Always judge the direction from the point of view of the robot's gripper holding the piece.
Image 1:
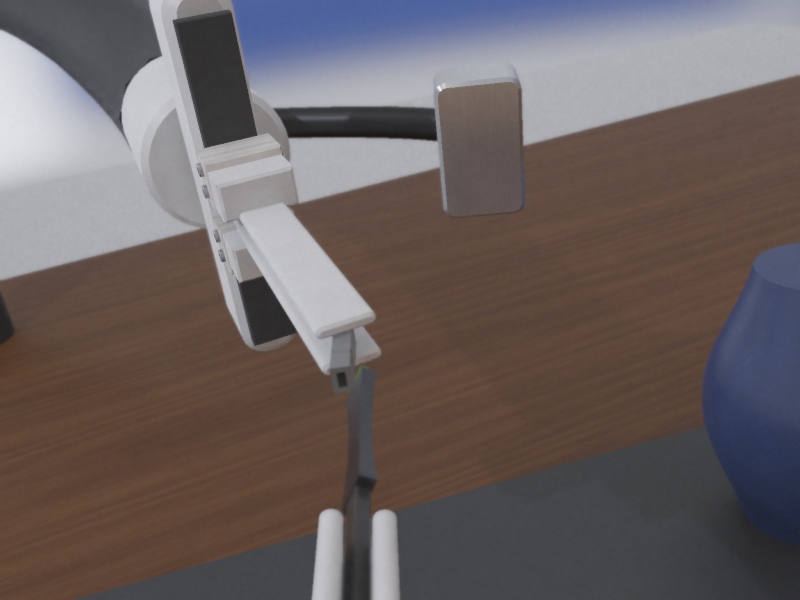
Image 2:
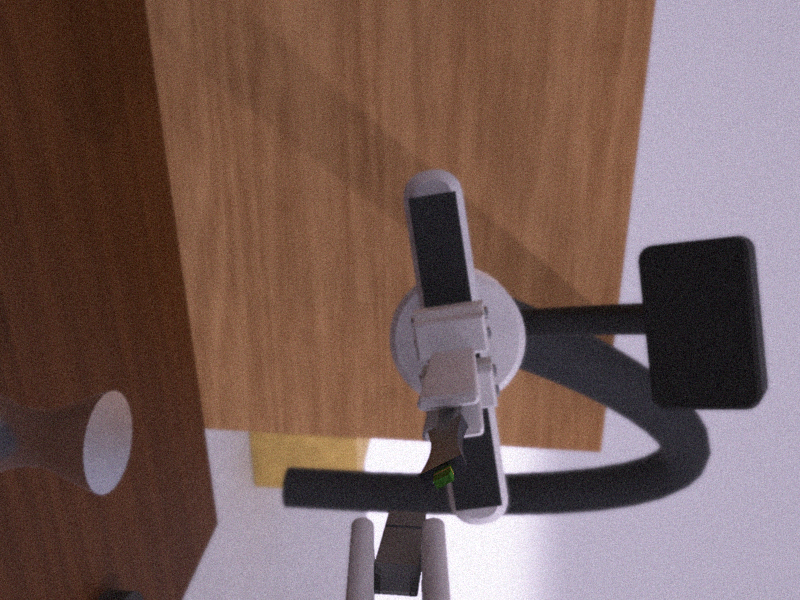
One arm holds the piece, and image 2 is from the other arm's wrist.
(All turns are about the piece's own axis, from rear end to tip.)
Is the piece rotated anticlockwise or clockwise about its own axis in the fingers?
Clockwise
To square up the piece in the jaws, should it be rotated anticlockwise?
Yes
